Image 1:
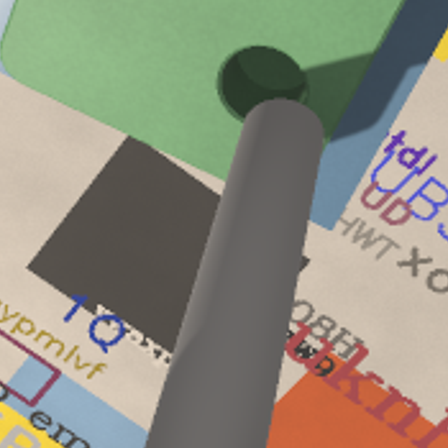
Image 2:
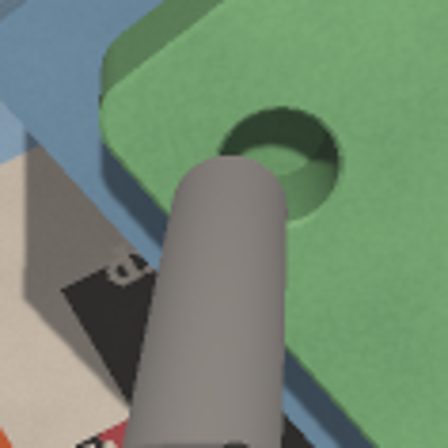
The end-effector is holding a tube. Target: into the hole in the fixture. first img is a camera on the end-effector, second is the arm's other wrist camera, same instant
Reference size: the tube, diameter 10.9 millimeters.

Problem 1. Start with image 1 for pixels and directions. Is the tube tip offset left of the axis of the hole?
No
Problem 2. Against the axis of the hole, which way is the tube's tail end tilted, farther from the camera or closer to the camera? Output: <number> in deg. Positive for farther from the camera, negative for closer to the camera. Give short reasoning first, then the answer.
Tip at (283, 133)
30 mm back along its center line: (244, 290)
If it were straight, that would be at (237, 266)
The difference has a component of 21.3 px farther from the camera
At about 7.52 px/mm, that's 21.3 / 7.52 = 2.8 mm
Its tail end leans asin(2.8 / 30) = 5° that way, so its tip points closer to the camera
So: 5
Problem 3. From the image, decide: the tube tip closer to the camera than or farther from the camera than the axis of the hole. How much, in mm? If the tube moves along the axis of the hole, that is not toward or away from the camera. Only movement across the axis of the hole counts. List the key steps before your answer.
Image 1: tip at (283, 133), hole at (262, 87)
Image 2: tip at (229, 209), hole at (279, 169)
Let g be the gap along the axis, d the offset away from image 1's camera, and s the offset to the right in image 1
s ≈ 4.8 mm
In image 1 it looks 4.5 mm out along the axis: 0.47 g + 0.88 d - 0.03 s = 4.5
In image 2 it looks 2.6 mm out along the axis: 0.41 g - 0.77 d + 0.48 s = 2.6
Solving: g = 5.3 mm, d = 2.4 mm
So: 2.4 mm farther
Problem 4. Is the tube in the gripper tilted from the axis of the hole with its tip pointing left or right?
Left
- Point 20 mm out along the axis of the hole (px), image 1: (232, 160)
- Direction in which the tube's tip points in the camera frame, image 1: [0.17, -0.48, 0.86]
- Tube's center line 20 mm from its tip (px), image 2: (218, 310)
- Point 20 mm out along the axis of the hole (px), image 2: (300, 266)
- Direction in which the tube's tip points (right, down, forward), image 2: [0.00, -0.21, 0.98]
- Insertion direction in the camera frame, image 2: [-0.10, -0.24, 0.97]
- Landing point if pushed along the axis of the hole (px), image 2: (226, 185)
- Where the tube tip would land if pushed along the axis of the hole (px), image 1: (289, 114)
